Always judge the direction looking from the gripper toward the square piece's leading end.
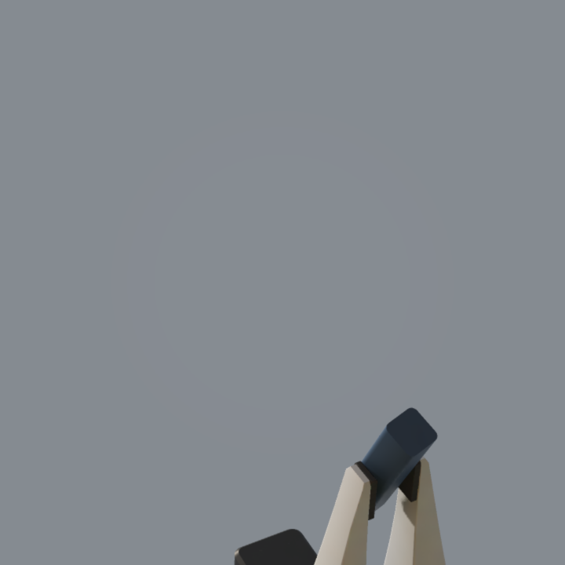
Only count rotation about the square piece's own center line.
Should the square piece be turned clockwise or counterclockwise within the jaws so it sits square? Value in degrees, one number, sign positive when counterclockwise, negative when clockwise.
14
